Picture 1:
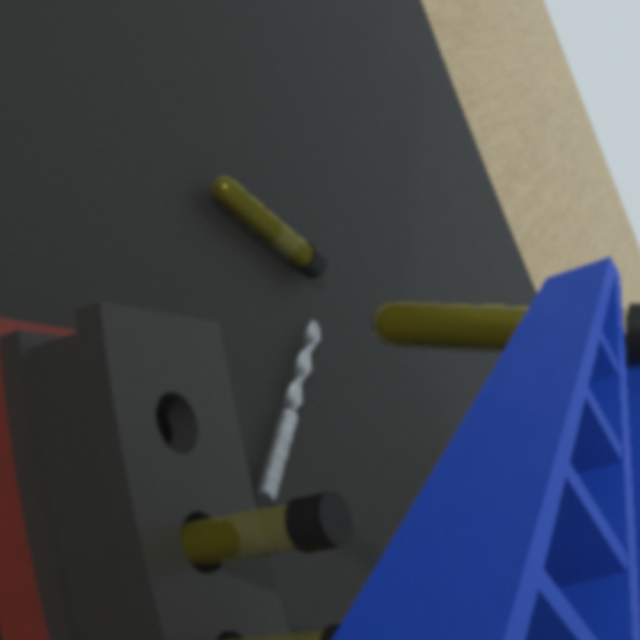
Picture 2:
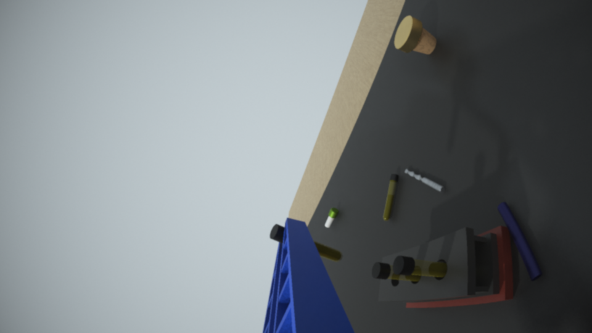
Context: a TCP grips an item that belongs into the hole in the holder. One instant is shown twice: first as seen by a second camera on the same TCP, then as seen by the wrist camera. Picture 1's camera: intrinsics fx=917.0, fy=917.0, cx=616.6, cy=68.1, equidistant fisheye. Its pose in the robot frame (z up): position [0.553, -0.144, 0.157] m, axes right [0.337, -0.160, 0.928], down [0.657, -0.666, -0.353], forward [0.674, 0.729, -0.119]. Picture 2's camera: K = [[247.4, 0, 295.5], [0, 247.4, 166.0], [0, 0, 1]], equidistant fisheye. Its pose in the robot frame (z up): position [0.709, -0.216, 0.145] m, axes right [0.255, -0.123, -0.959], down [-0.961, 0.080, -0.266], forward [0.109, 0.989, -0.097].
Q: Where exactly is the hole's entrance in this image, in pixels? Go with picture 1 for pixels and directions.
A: (177, 422)
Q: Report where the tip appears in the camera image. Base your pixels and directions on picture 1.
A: (373, 322)
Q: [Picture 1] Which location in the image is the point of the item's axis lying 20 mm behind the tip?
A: (477, 328)
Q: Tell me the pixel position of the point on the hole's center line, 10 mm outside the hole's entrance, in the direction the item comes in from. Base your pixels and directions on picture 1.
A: (217, 412)
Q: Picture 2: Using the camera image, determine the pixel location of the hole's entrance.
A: (395, 278)
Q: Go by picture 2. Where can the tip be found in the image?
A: (340, 257)
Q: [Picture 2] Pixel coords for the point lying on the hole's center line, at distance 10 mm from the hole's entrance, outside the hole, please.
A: (384, 277)
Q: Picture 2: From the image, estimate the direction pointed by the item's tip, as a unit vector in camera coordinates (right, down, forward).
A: [0.83, 0.45, 0.33]
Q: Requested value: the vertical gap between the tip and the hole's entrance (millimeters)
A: 40.6 mm
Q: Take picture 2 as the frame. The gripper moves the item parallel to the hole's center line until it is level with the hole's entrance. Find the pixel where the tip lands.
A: (389, 265)
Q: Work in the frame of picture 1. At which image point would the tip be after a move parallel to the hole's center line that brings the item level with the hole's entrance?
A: (204, 373)
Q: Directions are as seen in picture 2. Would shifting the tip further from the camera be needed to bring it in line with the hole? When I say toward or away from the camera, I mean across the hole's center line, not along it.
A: no
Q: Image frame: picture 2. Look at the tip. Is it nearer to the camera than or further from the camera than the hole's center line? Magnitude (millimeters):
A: further, 12.1 mm
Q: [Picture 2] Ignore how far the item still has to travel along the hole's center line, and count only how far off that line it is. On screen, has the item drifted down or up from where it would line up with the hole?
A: Up
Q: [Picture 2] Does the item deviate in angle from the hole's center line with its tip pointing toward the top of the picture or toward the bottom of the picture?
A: down
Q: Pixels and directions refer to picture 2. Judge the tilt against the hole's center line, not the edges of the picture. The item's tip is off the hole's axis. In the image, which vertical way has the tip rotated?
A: Down
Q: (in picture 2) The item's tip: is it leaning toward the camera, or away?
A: away
